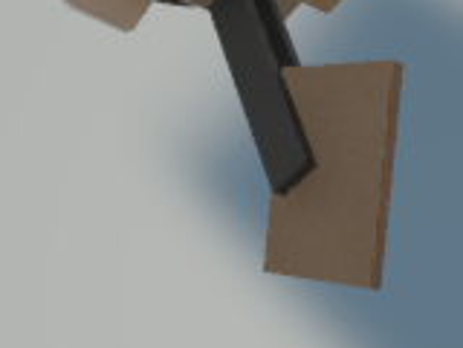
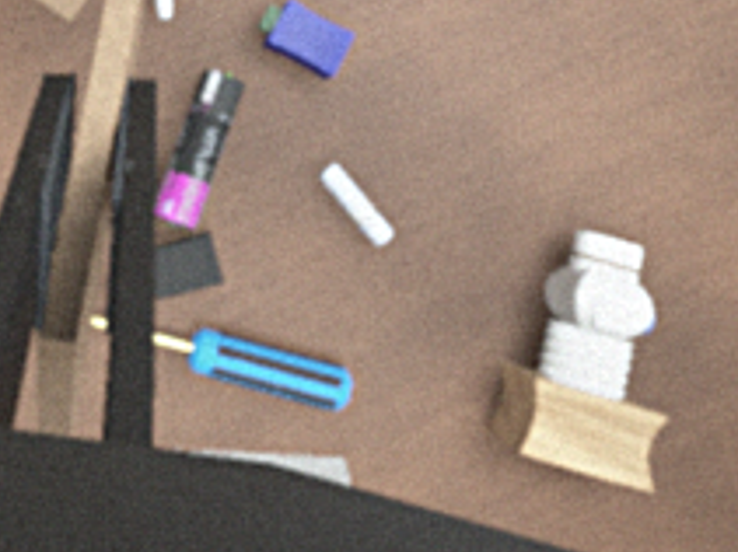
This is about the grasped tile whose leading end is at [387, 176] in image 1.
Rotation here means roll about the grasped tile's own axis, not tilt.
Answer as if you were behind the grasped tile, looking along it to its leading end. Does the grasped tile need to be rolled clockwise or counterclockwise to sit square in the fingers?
counterclockwise
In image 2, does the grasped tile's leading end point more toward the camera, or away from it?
away
